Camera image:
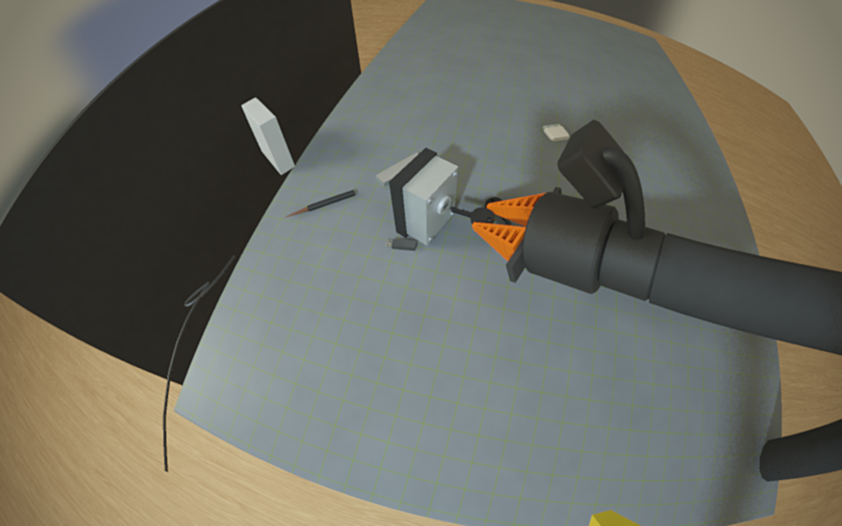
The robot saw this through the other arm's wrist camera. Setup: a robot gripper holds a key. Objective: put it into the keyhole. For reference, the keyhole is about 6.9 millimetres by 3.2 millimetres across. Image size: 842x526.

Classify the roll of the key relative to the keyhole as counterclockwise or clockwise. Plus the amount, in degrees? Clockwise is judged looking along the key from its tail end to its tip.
Hard to tell from this view: somewhere between 20° clockwise and 49° counterclockwise. I'd look again from closer, or from another side.
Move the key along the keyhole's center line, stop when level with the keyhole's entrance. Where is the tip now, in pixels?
[445, 205]
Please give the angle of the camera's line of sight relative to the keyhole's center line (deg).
71°
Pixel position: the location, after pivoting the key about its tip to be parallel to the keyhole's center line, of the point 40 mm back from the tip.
[486, 227]
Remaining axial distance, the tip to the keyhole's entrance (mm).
5.4 mm
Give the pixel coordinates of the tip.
[450, 208]
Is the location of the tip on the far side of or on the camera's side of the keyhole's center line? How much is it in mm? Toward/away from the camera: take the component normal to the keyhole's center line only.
Can't tell exactly from this view: somewhere between 6.0 mm to the camera's side and 7.0 mm to the far side. I'd look again from closer, or from another side.
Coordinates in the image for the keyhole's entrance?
[445, 206]
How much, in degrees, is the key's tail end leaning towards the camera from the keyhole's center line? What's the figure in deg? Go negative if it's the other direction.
-1
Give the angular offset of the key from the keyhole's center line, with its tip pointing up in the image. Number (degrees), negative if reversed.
-12
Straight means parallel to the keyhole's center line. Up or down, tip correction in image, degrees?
Up 12°
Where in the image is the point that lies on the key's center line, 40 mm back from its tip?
[489, 220]
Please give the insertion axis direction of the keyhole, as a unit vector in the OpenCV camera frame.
[-0.81, -0.50, 0.31]
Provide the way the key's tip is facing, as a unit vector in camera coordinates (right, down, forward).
[-0.89, -0.32, 0.32]
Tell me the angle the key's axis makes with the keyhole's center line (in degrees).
12°
